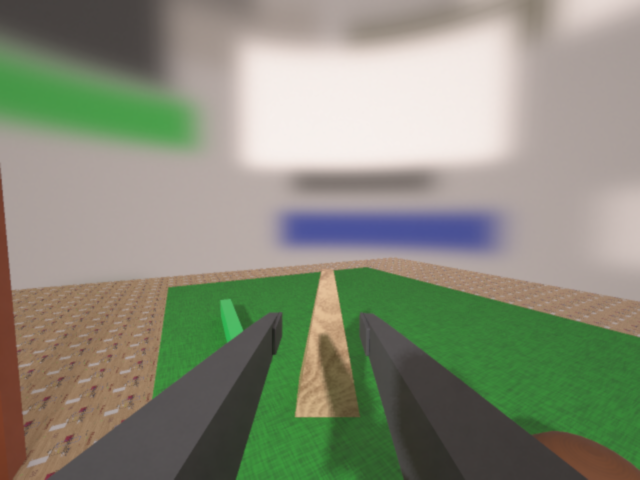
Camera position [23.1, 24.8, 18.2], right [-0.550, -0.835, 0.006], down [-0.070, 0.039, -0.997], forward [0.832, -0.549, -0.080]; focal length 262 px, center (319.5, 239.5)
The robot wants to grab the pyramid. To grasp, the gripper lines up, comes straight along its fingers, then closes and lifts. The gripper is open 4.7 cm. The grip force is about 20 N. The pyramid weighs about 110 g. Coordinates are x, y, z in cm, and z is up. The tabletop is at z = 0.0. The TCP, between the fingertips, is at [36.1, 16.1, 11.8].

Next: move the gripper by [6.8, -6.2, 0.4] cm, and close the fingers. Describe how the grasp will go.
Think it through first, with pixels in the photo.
Open fingertips: [311, 282] and [360, 282]
Their height above the table: 12.2 cm
Way in: clear.
Between the pads: nothing. They close 0.2 cm short of it.
Answer: The fingers miss it, and close on air.
